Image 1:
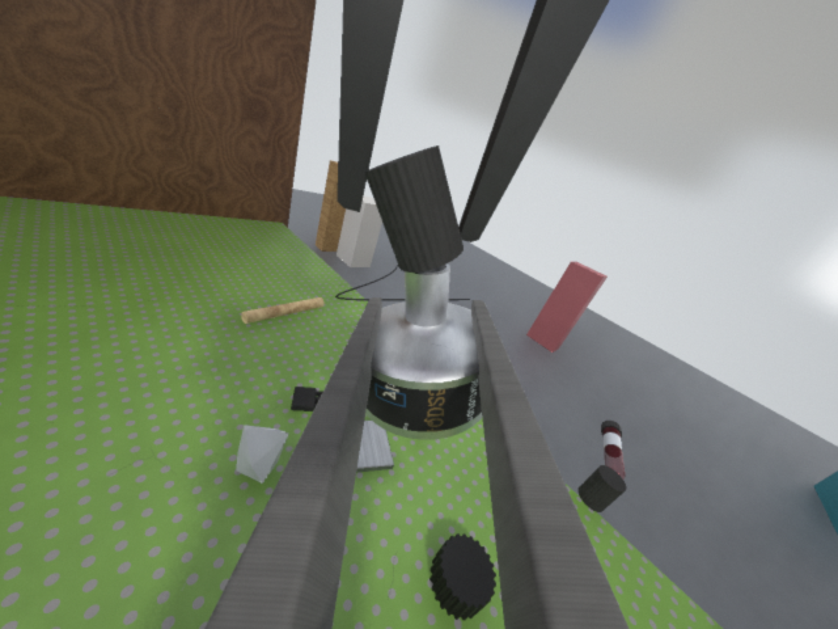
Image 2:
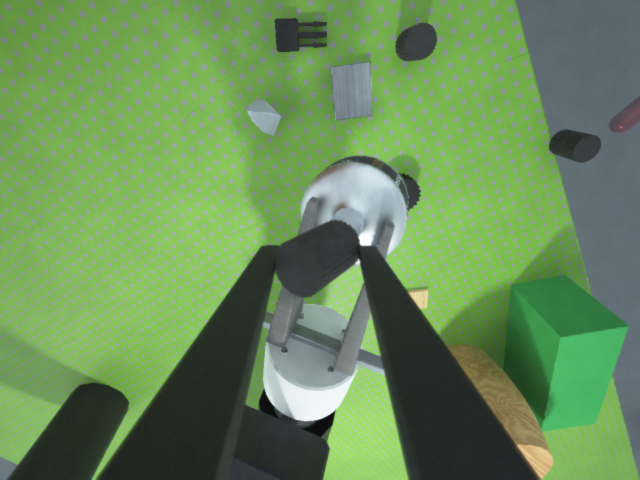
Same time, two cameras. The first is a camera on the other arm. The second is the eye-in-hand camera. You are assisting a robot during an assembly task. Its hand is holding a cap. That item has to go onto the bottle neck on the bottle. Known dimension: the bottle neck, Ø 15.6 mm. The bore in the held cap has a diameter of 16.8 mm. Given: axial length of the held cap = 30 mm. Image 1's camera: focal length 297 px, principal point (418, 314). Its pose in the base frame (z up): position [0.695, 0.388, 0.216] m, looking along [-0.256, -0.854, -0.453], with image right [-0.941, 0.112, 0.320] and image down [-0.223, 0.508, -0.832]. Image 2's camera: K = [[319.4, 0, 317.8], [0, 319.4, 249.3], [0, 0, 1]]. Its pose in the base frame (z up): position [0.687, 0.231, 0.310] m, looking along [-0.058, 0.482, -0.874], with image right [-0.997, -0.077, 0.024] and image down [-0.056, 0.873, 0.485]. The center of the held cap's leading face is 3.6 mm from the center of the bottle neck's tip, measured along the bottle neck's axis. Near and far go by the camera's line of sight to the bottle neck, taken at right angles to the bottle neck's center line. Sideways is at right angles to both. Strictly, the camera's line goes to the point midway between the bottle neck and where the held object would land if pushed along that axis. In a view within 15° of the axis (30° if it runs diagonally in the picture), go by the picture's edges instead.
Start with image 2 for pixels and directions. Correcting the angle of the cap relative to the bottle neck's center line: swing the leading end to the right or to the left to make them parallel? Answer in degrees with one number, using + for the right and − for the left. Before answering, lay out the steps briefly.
Leading end at (339, 244)
30 mm back along its center line: (296, 270)
If it were straight, that would be at (319, 277)
The difference has a component of 24.5 px to the left
At about 2.8 px/mm, that's 24.5 / 2.8 = 8.8 mm
Its rear end leans asin(8.8 / 30) = 17° that way, so its leading end points to the right
So: -17
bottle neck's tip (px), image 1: (427, 265)
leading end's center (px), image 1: (430, 256)
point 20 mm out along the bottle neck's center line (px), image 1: (429, 203)
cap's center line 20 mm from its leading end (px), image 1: (412, 195)
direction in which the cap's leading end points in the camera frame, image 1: [0.30, 0.82, 0.49]
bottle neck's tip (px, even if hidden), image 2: (339, 237)
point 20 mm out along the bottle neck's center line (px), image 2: (327, 257)
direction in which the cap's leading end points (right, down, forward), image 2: [0.57, -0.33, 0.76]
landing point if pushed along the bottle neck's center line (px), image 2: (340, 240)
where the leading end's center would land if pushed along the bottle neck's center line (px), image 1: (430, 267)

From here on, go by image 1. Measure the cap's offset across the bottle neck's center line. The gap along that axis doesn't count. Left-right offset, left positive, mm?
-1.1 mm
